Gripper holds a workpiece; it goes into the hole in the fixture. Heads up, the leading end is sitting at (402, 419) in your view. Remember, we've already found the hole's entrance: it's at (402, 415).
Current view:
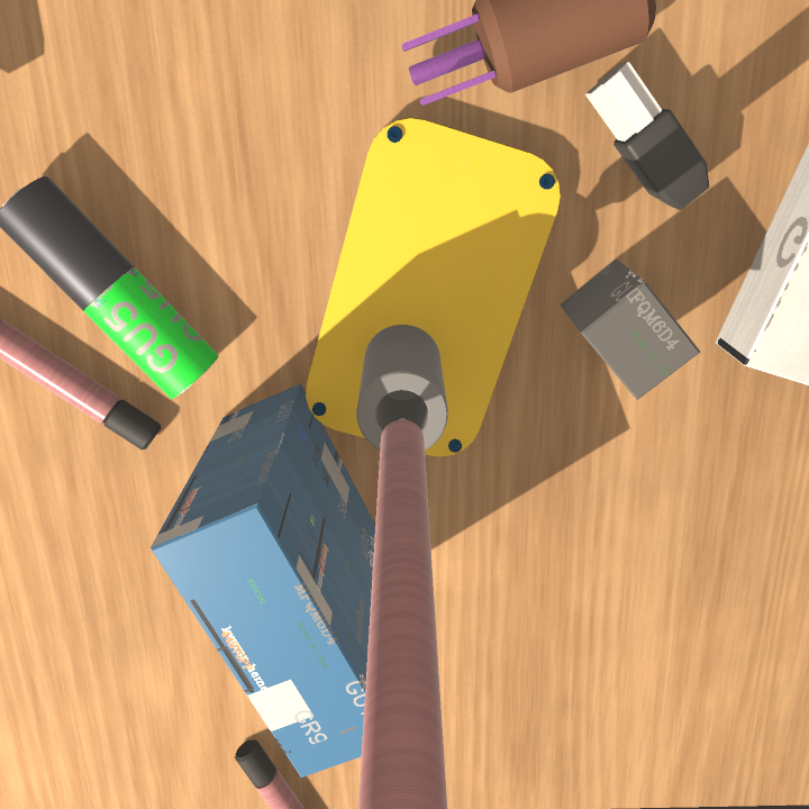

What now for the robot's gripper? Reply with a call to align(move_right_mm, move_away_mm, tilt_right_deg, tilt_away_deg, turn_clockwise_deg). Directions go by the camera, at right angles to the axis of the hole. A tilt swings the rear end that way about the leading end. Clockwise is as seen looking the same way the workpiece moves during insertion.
align(0.0, 0.4, 0, 0, 0)
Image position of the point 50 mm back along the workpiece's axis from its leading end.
(402, 528)
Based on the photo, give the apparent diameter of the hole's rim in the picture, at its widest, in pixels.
52 px
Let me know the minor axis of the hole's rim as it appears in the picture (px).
48 px
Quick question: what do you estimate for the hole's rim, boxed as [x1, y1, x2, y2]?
[376, 390, 428, 438]
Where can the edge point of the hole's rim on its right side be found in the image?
(428, 415)
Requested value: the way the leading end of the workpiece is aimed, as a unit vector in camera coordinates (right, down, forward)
[0.00, -0.37, 0.93]
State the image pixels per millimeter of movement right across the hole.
4.2
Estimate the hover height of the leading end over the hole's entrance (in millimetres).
3.9 mm
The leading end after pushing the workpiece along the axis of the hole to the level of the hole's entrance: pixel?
(402, 413)
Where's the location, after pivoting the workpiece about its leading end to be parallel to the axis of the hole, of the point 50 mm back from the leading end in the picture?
(402, 527)
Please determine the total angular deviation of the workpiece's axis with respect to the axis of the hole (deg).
0°
